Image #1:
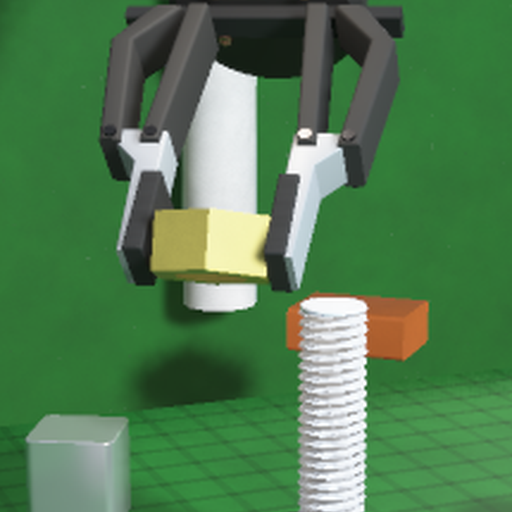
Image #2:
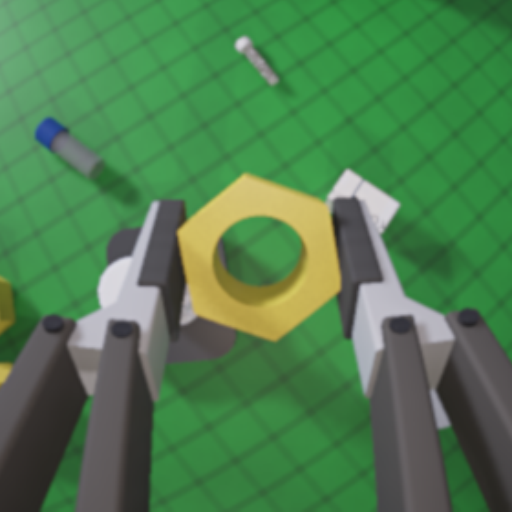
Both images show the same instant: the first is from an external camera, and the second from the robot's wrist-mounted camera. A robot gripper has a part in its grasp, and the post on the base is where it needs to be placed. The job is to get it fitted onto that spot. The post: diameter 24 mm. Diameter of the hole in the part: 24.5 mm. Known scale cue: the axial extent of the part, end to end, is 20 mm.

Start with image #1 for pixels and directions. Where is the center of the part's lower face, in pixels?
(211, 278)

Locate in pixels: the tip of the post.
(333, 304)

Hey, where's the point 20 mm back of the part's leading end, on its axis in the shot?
(214, 219)

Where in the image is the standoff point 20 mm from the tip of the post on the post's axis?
(333, 246)

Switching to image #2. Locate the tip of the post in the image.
(133, 293)

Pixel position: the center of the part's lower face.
(259, 247)

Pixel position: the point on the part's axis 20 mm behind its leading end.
(260, 261)

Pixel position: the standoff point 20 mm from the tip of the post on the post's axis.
(116, 289)

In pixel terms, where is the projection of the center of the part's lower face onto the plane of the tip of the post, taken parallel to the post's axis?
(259, 251)

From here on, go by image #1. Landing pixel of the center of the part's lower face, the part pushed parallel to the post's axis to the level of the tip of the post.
(211, 307)

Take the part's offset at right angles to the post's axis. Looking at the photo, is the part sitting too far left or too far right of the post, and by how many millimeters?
Too far left, 41.6 mm

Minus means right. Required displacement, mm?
-41.6 mm

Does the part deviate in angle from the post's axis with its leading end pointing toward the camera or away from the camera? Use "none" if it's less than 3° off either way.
toward

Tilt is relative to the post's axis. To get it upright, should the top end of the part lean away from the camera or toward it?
toward

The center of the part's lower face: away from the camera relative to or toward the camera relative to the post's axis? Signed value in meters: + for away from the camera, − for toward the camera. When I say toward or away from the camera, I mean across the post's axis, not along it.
-0.0055

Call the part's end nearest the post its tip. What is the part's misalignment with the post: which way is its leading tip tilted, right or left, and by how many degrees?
Left, 4 degrees

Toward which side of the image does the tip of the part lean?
Left
